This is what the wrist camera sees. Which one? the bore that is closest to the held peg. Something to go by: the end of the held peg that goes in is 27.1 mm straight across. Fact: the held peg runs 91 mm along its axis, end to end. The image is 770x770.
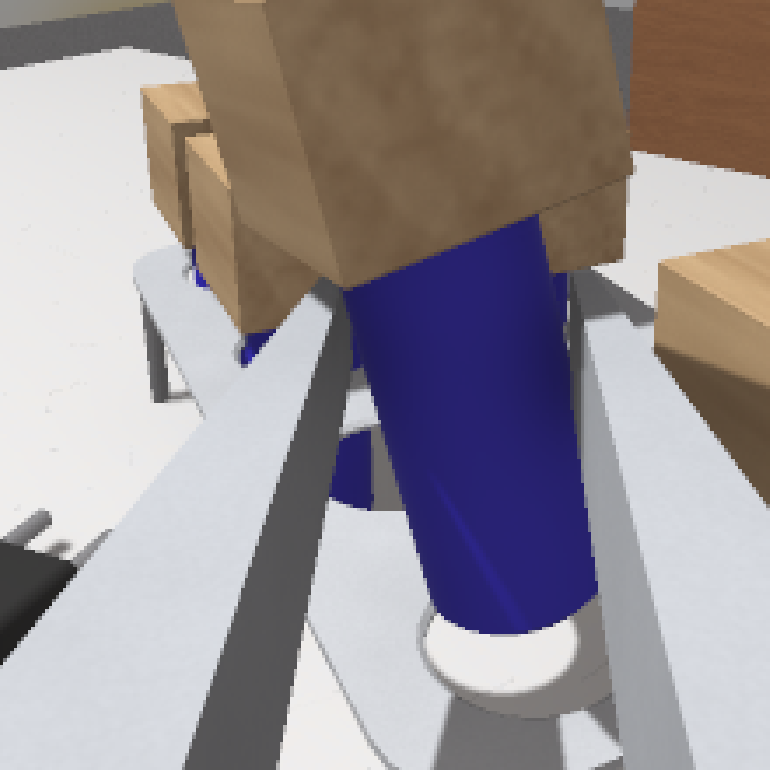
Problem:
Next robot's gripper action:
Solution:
Swing the held peg's rear end 12.9 degrees right, pivoting on its bottom. Then push it straight in.
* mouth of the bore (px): [529, 633]
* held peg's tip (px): [523, 579]
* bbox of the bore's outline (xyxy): [425, 567, 634, 711]
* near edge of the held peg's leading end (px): [521, 634]
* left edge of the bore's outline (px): [425, 629]
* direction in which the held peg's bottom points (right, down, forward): [0.22, 0.92, 0.33]
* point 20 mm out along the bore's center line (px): [531, 518]
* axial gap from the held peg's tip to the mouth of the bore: 9 mm
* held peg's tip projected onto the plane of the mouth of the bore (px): [522, 631]
